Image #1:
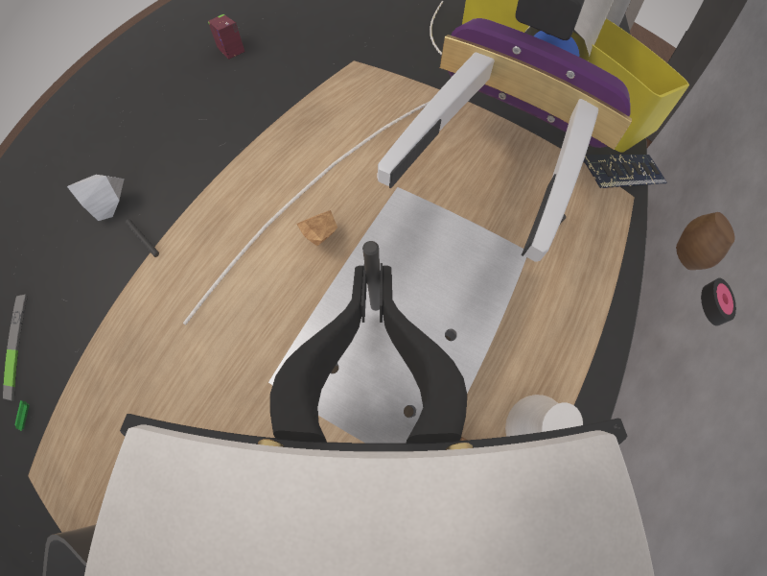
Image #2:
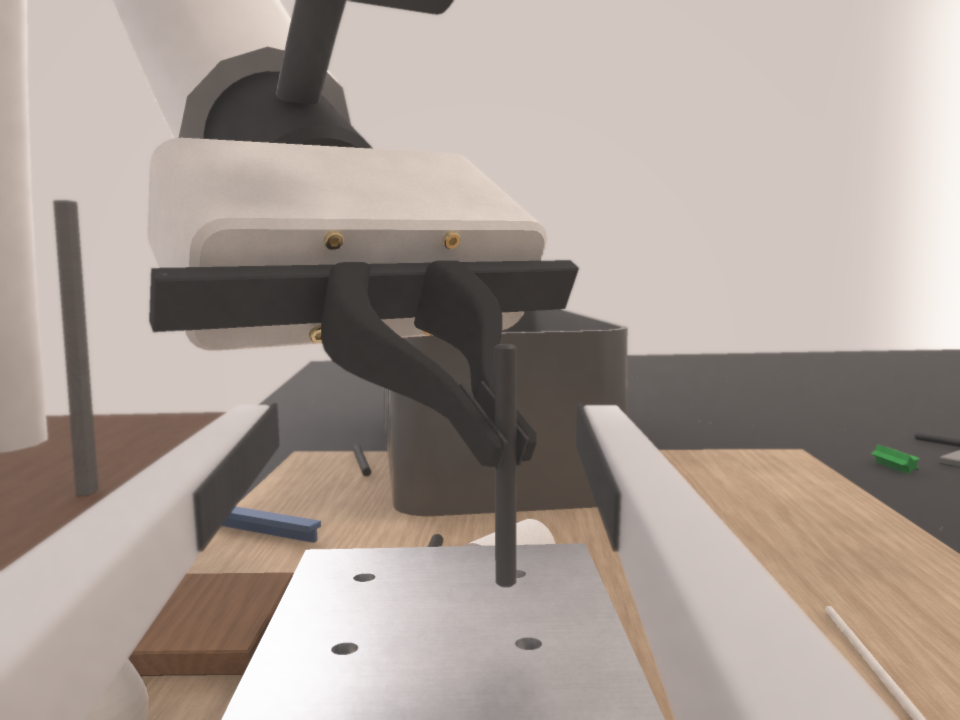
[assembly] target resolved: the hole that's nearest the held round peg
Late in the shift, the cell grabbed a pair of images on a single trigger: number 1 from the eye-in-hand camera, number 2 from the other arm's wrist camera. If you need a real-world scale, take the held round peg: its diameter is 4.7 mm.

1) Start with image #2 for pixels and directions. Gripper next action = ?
Shift the held round peg 4.8 mm right and 7.2 mm toward the camera. Then push it straight in.
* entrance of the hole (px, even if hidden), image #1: [376, 295]
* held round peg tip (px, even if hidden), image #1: [375, 306]
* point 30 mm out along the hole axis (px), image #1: [374, 268]
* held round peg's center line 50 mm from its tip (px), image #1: [371, 252]
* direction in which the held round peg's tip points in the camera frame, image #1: [0.01, 0.36, 0.93]
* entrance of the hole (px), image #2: [528, 643]
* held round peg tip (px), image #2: [505, 584]
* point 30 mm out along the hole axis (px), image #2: [527, 507]
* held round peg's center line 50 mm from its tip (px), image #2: [505, 359]
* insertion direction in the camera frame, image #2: [0.01, 0.99, 0.13]
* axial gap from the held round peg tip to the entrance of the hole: 10.2 mm
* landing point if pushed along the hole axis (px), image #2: [506, 628]
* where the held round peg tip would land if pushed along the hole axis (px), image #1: [376, 312]
